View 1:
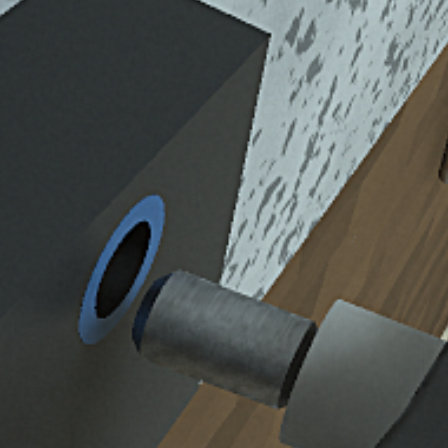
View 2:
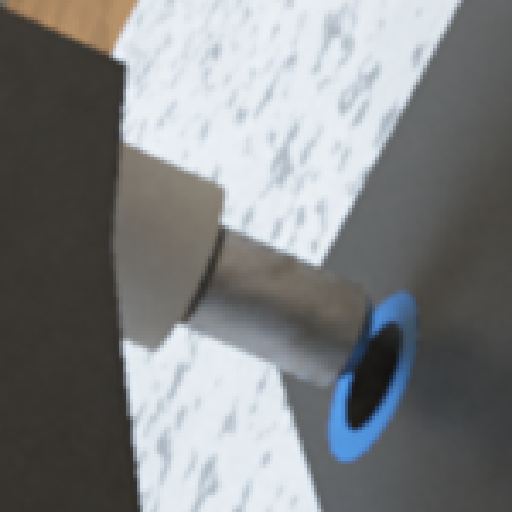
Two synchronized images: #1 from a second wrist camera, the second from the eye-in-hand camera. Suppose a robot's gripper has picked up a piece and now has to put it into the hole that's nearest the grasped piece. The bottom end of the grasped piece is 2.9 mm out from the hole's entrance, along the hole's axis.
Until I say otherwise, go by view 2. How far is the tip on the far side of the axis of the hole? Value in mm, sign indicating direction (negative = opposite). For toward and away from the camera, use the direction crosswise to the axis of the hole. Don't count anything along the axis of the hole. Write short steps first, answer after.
View 2: tip at (356, 341), hole at (373, 375)
View 1: tip at (147, 309), hole at (122, 269)
Let g be the gap along the axis, d the offset away from view 2's camera, and s the offset downward in view 2
s ≈ -1.8 mm
In view 2 it looks 2.1 mm out along the axis: 0.94 g + 0.35 d = 2.1
In view 1 it looks 2.3 mm across the axis (down is positive): -0.91 d - 0.41 s = 2.3
Solving: g = 2.9 mm, d = -1.7 mm
Answer: -1.7
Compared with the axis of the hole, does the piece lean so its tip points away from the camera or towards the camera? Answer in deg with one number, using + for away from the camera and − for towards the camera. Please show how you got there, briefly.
If it were straight, the piece would be seen about 71° from end-on
It's seen about 73° from end-on
Its back end leans 73 - 71 = 2° away from the camera, so its tip points towards the camera
Answer: -2
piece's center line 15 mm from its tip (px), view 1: (321, 374)
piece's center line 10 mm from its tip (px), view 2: (236, 289)
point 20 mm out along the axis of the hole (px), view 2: (136, 272)
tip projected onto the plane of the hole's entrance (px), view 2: (389, 356)
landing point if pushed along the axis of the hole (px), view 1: (114, 295)
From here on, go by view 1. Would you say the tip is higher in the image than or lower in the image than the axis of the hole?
lower
